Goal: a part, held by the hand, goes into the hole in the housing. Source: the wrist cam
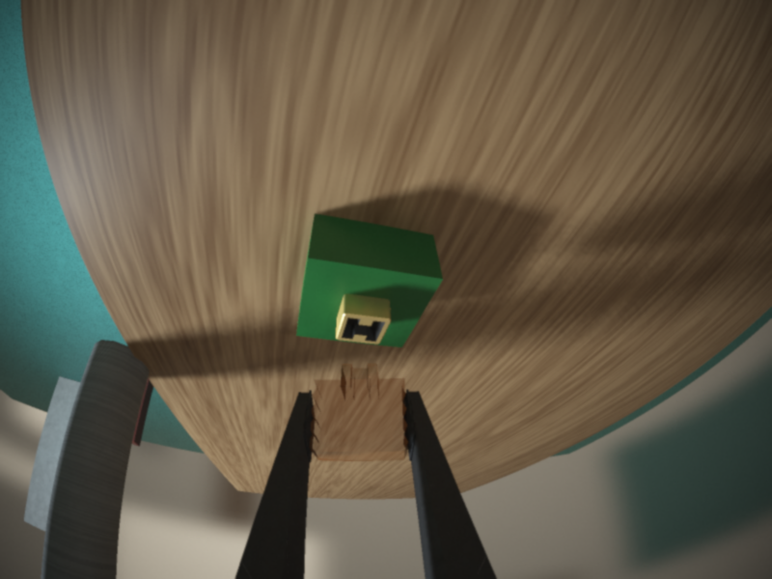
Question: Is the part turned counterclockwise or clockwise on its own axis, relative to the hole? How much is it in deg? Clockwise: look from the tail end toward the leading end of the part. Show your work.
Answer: Across its leading end, its midline runs from x=344, y=372 to x=377, y=371
Matched to the hole, that would run from x=345, y=369 to x=376, y=373
So it's rolled about 18° counterclockwise
Answer: Counterclockwise, 18°
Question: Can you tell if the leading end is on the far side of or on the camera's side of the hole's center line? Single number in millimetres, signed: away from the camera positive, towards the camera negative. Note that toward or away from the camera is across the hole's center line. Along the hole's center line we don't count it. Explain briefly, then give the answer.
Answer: Leading end at x=361, y=371, hole at x=362, y=330
Gap along the axis ≈ 15.1 mm
Pushed straight in, it lands at x=360, y=341
Its miss has a component of 11.5 px away from the camera
Scale that way ≈ 1.23 px/mm
Offset = 11.5 / 1.23 = 9.3 mm
Answer: 9.3
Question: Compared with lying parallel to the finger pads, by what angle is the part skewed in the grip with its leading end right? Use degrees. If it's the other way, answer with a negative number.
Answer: 2
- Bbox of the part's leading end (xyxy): [343, 363, 378, 379]
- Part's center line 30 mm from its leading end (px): x=359, y=438
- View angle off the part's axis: 61°
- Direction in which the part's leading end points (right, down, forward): [-0.02, -0.74, 0.67]
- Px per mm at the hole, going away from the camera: 1.3
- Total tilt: 3°
